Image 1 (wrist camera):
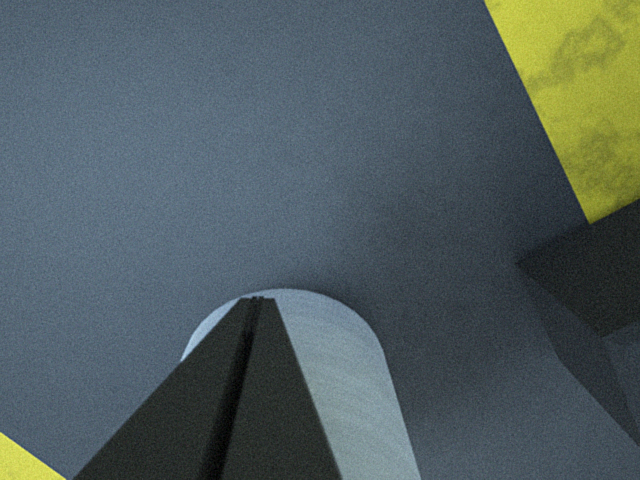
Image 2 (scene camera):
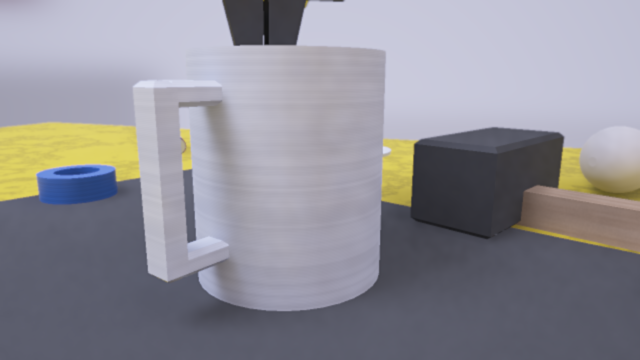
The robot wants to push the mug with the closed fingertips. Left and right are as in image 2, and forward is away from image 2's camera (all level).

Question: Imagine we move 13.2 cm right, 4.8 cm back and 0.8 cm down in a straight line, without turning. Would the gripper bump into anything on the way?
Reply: Yes.
